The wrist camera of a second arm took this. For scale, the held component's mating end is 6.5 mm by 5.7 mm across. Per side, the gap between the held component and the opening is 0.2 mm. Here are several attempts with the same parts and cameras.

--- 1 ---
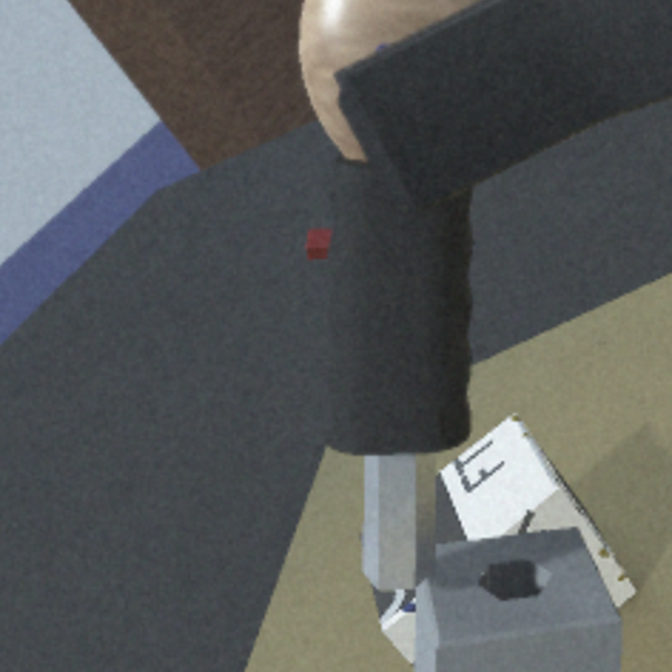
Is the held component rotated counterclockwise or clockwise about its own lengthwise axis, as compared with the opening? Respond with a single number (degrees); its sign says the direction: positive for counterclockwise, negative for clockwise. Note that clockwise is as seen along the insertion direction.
-10.3

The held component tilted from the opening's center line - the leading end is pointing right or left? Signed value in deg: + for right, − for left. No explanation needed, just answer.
0.5

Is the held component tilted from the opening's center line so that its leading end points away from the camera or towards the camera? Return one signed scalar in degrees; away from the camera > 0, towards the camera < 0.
-3.1

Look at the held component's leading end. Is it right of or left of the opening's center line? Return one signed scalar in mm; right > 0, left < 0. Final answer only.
-10.7

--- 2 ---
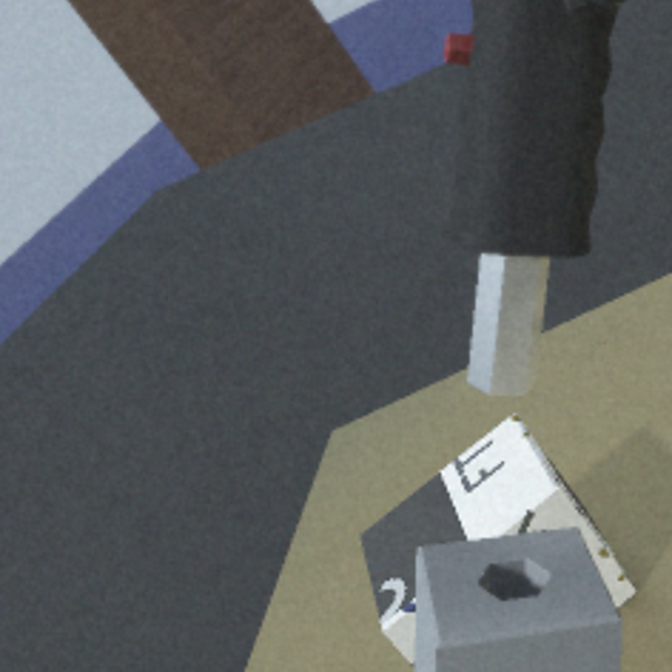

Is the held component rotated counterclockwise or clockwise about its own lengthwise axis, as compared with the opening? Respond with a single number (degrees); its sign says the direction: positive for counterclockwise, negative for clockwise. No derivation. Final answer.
0.0

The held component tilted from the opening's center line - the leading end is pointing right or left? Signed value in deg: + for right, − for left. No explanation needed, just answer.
-4.8

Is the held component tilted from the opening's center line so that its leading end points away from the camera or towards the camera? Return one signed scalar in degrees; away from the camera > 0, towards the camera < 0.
-1.4

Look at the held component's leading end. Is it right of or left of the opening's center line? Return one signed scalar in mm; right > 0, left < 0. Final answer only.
-1.6

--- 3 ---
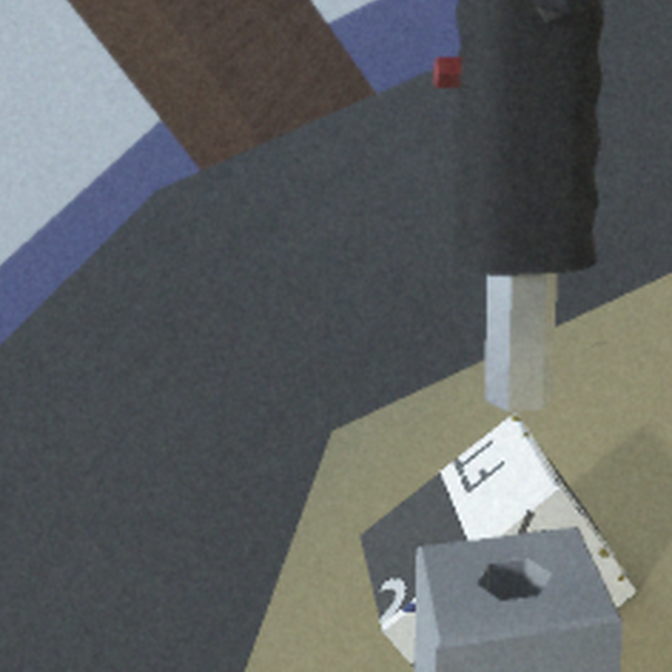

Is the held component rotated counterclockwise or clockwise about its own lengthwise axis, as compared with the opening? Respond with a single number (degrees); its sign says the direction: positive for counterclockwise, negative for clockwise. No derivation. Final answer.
0.0

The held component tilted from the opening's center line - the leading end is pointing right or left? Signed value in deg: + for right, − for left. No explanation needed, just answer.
0.0

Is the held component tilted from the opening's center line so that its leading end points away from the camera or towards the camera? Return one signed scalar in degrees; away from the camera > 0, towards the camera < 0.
0.0

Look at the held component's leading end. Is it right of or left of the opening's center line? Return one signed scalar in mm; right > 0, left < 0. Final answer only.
0.1

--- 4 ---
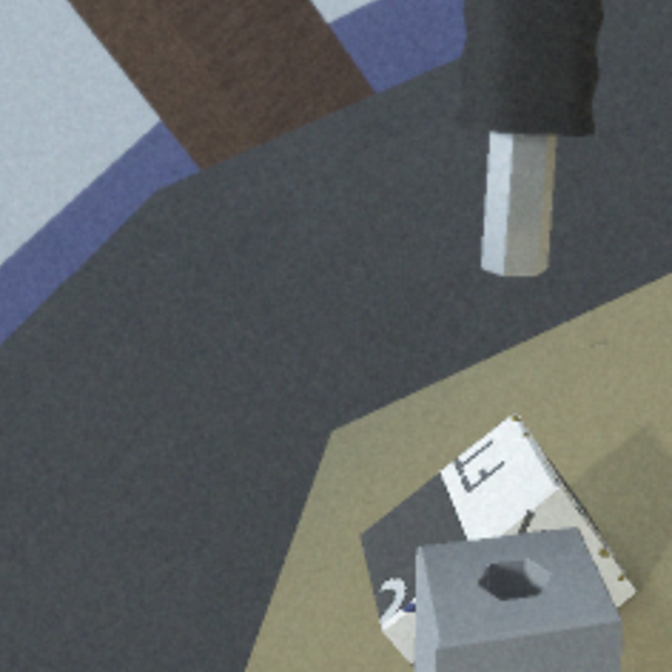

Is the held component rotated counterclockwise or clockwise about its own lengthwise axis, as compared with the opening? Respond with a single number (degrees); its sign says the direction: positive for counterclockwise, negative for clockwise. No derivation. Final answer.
-0.3

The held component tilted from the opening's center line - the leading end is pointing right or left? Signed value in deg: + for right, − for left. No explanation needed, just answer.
-2.5

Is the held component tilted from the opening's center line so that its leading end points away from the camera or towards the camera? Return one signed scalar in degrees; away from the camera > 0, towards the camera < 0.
-3.8

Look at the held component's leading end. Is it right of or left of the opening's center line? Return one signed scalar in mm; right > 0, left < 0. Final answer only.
-0.7

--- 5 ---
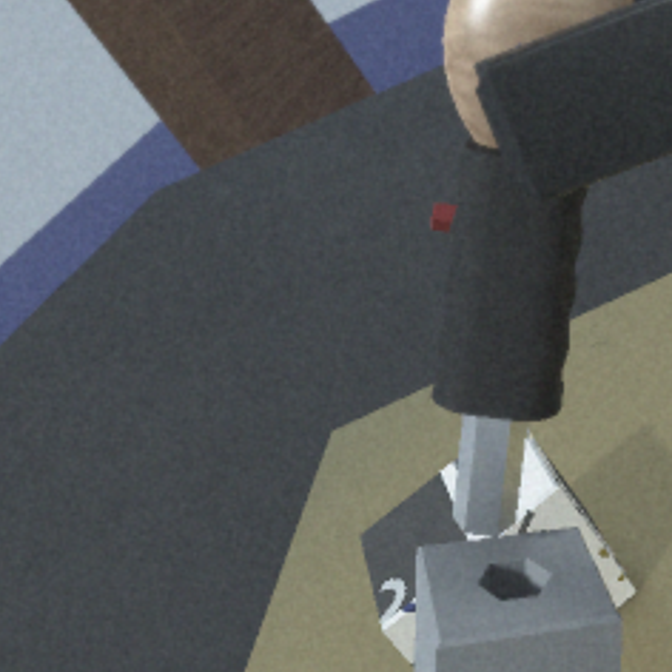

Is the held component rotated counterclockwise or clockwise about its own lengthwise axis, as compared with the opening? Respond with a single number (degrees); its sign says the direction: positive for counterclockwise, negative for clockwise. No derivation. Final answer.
-16.3

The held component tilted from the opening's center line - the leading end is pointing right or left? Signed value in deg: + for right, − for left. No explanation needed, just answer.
-5.1

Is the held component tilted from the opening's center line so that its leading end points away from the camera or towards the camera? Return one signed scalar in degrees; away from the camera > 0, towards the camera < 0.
1.2

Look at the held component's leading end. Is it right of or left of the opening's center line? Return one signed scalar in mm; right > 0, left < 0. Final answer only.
-3.1

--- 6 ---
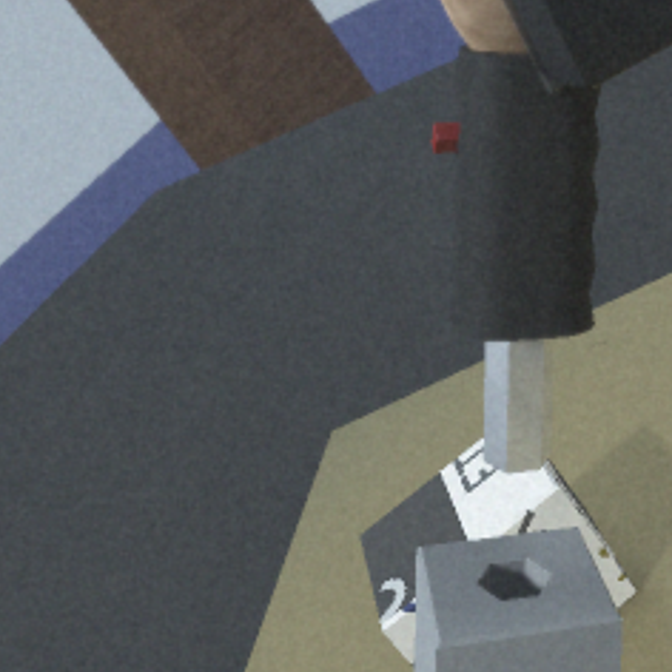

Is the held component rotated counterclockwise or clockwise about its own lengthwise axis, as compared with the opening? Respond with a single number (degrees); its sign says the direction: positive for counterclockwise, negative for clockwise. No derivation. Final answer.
0.0

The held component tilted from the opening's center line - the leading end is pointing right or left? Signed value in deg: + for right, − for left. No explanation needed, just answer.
0.0

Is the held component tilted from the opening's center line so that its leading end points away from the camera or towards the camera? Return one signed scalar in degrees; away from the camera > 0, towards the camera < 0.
0.0

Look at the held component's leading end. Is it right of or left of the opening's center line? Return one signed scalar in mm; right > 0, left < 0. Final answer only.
0.0

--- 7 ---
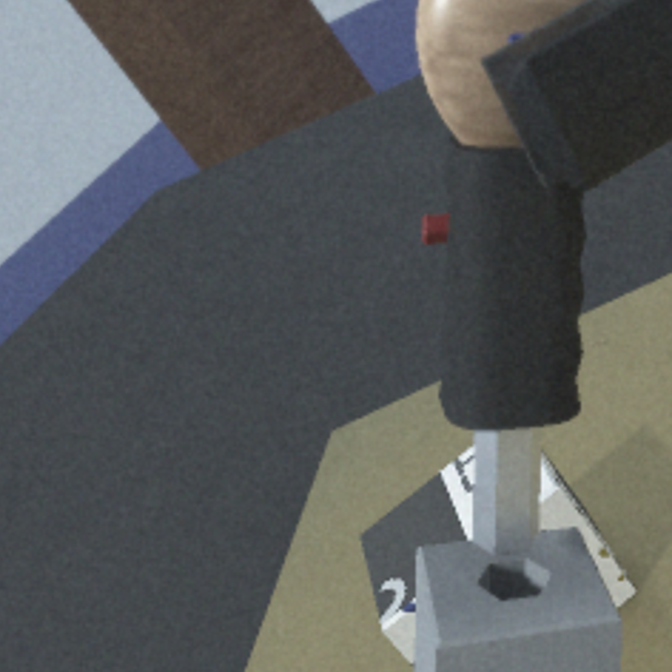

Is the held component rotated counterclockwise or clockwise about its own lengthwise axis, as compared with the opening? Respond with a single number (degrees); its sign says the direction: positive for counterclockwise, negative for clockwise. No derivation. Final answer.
0.2

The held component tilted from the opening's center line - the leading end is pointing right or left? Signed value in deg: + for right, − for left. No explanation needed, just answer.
0.0

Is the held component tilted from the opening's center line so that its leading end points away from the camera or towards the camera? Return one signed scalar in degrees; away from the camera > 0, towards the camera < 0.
0.0

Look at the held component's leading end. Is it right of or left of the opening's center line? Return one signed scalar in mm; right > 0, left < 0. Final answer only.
-0.9

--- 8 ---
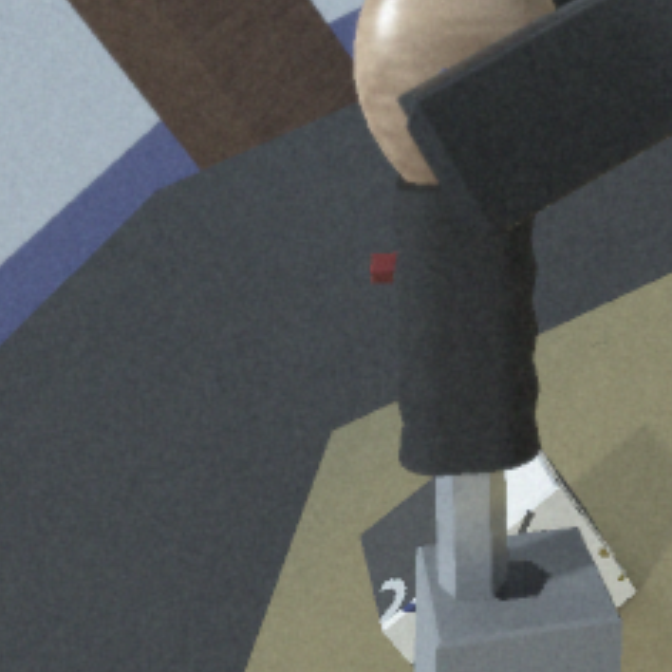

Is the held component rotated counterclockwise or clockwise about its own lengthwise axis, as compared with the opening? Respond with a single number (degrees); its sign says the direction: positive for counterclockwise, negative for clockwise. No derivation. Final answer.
-7.8

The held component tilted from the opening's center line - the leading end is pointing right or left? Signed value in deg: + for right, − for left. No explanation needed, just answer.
2.5

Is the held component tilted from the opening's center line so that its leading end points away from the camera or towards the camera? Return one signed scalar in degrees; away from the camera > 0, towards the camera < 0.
0.3

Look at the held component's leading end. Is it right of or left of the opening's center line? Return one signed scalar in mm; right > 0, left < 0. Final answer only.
-3.8
